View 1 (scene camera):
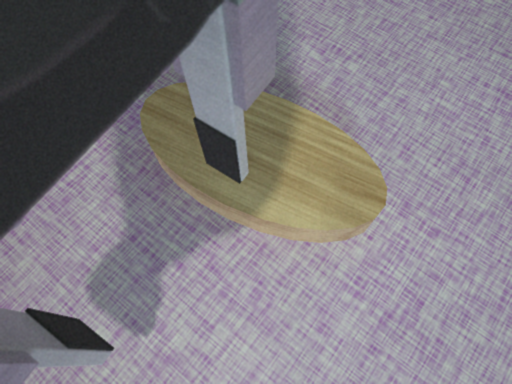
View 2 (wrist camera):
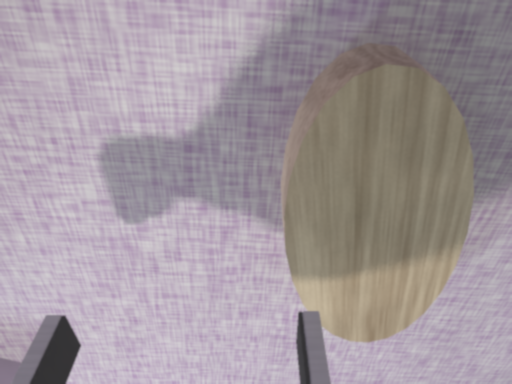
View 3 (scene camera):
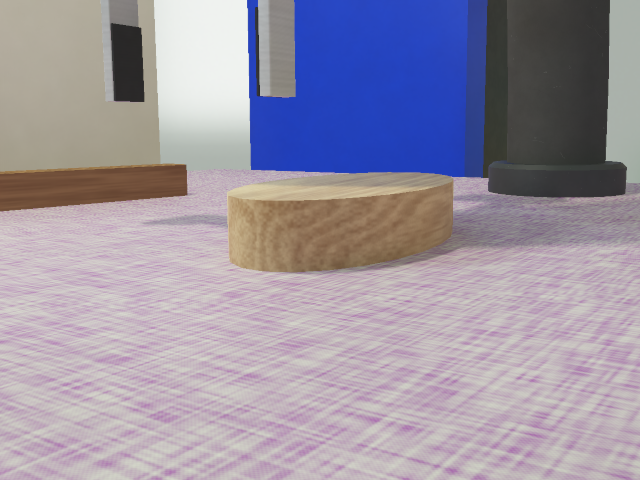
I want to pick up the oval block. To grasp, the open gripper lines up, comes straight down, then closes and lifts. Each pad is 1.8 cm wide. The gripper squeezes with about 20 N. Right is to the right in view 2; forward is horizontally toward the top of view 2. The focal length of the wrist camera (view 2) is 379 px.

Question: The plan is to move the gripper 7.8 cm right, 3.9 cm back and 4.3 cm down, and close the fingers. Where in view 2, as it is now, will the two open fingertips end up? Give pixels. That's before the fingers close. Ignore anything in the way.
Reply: (282, 299) and (438, 297)

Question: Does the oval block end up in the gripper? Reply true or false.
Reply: true

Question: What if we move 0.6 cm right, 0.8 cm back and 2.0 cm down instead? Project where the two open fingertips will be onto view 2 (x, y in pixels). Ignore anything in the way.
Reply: (113, 299) and (306, 295)

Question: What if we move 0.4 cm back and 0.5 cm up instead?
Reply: (71, 350) and (297, 347)
